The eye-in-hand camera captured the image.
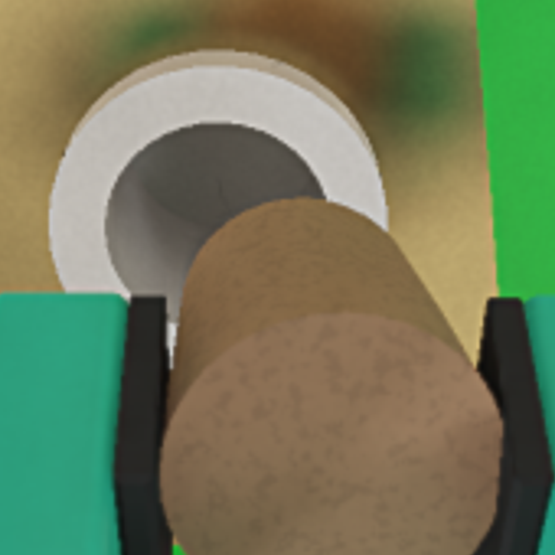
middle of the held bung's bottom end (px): (299,310)
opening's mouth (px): (217,230)
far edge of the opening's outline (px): (218,332)
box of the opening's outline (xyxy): [104, 122, 331, 332]
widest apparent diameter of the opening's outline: 226 px
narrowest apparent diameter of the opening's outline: 209 px
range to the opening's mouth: 14.0 cm
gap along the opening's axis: 23.7 mm
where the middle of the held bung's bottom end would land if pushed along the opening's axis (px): (293,203)
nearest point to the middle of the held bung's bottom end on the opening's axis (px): (210,341)
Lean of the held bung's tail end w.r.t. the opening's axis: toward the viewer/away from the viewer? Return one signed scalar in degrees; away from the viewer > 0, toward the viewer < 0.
-3
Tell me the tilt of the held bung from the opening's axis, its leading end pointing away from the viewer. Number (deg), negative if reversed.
3
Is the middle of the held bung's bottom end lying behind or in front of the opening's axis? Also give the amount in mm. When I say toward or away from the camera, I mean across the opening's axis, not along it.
in front, 2.7 mm
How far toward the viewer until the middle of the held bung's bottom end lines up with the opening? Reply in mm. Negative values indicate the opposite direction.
-2.7
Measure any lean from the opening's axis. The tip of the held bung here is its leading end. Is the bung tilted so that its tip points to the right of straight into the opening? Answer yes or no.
no
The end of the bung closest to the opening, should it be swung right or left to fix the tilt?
It should be swung right.
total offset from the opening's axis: 7.5 mm
